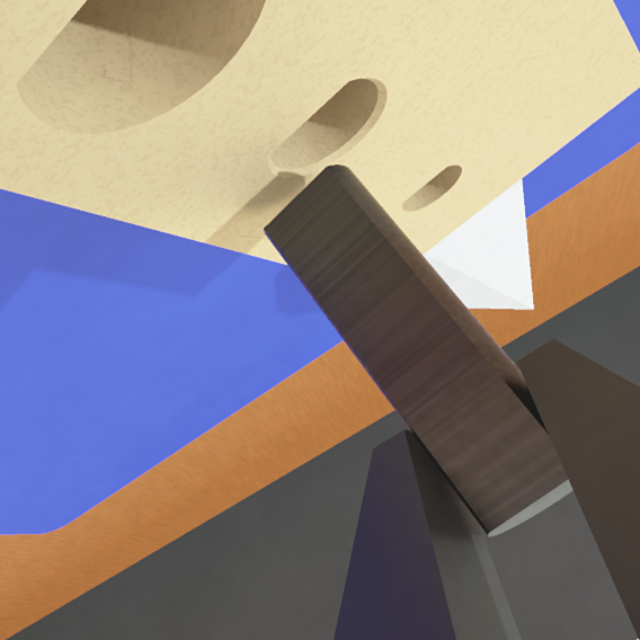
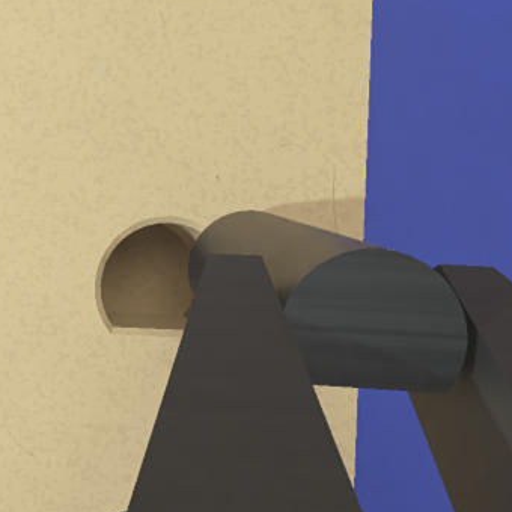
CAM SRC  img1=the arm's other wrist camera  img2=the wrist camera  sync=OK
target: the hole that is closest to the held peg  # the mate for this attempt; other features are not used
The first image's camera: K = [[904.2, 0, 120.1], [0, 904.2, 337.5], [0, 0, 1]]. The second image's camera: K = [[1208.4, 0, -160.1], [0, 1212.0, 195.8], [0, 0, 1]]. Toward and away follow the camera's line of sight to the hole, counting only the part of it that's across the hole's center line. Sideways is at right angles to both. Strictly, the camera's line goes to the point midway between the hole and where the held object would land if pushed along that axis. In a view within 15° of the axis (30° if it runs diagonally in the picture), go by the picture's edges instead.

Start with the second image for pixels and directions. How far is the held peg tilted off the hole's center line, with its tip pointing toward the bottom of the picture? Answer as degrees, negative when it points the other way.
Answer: -3
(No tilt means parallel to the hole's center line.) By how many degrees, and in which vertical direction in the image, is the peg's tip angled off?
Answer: 3° up
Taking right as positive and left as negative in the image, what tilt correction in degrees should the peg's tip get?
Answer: -4°
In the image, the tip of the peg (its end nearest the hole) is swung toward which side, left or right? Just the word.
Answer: right
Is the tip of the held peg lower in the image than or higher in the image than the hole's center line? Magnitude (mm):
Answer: higher, 3 mm
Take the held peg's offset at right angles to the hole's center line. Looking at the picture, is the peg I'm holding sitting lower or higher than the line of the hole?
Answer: higher
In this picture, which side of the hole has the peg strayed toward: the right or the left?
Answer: It has strayed toward the right.
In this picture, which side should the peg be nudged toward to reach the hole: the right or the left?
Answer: It should be nudged toward the left.
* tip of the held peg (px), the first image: (308, 204)
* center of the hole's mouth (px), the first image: (327, 130)
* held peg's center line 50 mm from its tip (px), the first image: (513, 463)
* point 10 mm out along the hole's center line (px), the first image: (363, 178)
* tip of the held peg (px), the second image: (249, 270)
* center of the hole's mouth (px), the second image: (168, 288)
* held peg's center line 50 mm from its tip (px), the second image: (353, 327)
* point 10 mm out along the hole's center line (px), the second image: (183, 294)
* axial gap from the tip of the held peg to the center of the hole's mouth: 6 mm
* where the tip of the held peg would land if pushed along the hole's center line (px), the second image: (238, 267)
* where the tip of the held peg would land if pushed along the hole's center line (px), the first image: (290, 177)
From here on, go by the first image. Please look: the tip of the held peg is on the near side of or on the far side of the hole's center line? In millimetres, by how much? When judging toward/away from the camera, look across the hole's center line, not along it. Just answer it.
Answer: far side, 6 mm
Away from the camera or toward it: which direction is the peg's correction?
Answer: Toward the camera.
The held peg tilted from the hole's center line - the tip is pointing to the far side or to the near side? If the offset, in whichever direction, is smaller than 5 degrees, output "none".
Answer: none
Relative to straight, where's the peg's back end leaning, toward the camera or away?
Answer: It's leaning toward the camera.
